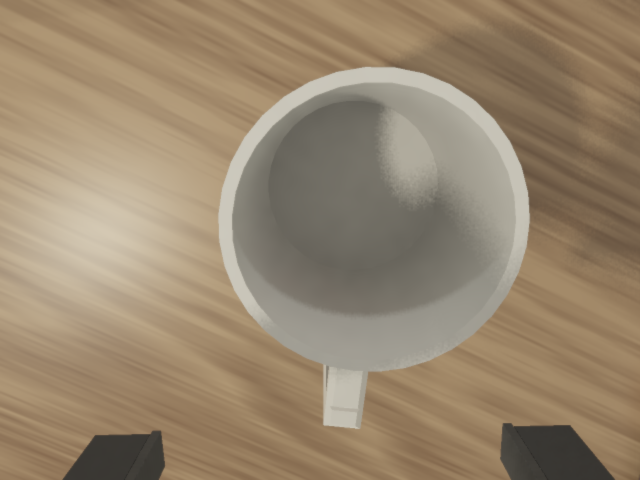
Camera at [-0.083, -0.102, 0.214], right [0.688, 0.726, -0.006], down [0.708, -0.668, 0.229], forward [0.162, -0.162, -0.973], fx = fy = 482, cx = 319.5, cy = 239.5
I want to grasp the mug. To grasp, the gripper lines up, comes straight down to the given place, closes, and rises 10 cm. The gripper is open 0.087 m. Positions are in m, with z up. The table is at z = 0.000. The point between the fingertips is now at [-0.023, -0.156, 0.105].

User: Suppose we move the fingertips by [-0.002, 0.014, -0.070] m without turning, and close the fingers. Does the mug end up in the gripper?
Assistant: Yes.

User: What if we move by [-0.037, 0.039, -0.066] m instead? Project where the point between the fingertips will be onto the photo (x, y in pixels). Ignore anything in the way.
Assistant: [336, 201]

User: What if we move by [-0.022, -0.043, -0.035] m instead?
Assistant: [190, 413]

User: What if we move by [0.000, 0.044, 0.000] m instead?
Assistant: [462, 336]
